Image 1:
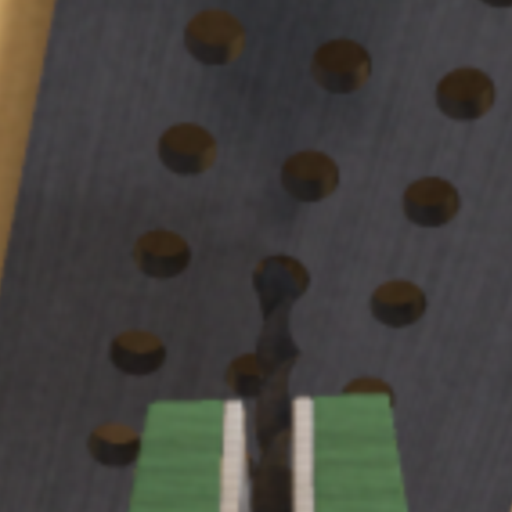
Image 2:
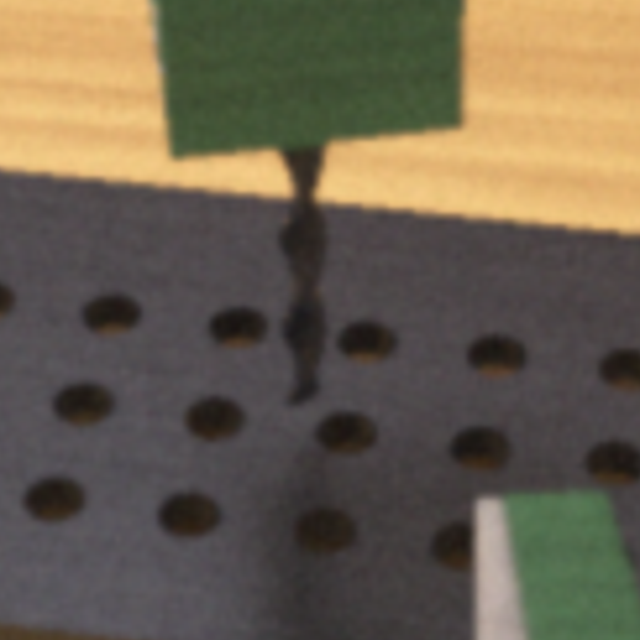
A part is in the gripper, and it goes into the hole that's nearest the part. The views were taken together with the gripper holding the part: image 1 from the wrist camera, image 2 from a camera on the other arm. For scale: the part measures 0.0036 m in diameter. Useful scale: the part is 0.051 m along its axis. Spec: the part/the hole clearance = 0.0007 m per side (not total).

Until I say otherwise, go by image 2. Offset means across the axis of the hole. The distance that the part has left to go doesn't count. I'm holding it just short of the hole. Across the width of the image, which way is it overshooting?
To the left.

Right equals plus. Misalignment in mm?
-3.3 mm

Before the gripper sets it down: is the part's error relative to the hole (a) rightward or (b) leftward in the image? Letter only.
b
